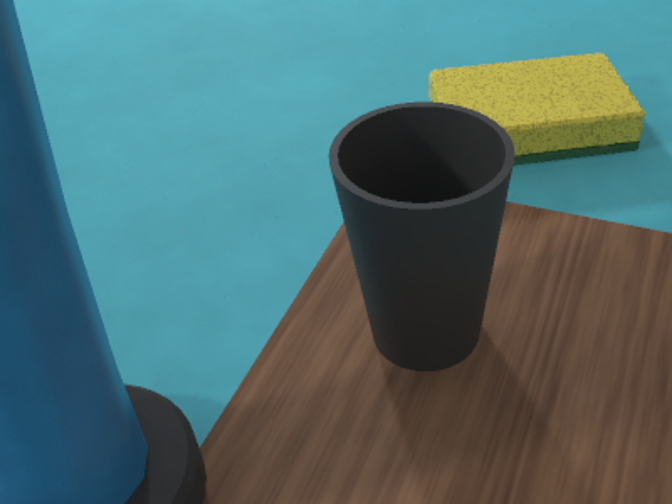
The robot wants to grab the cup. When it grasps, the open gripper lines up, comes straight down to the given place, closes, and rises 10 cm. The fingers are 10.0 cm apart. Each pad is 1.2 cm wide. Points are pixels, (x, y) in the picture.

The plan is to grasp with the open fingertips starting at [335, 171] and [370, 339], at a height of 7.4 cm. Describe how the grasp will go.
It slips out as the fingers close.
